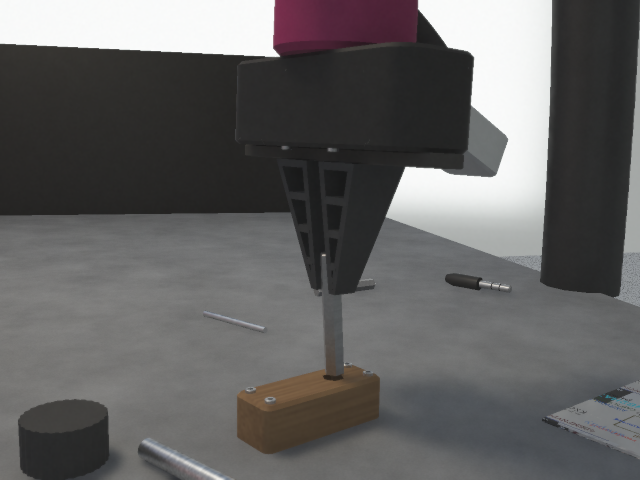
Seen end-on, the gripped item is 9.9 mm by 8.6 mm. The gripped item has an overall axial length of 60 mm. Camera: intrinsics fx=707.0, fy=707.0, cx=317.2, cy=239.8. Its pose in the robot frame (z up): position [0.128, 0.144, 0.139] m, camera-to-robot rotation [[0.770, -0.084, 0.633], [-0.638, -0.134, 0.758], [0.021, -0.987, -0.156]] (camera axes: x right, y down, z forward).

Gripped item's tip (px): [334, 373]
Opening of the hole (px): [333, 377]
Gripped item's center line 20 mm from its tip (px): [333, 333]
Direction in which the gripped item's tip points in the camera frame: [0.04, 0.97, 0.22]
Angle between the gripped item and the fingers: 7°
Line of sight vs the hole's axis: 70°
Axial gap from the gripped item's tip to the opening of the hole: 0.20 cm
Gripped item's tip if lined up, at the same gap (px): [333, 373]
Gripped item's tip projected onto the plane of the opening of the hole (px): [334, 377]
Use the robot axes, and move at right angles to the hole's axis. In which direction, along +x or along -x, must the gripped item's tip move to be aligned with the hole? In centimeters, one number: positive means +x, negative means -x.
-0.06
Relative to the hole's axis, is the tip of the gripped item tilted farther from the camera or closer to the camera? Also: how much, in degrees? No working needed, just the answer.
4° farther
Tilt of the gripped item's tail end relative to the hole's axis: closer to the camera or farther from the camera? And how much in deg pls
4° closer
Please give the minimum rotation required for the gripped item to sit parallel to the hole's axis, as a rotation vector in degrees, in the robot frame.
[-1, 5, 0]
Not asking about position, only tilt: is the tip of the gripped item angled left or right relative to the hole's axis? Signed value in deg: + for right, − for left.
3
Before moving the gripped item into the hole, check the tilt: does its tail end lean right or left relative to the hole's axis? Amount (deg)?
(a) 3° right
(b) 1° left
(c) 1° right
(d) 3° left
d
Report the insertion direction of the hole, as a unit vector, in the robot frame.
[0.00, 0.00, -1.00]
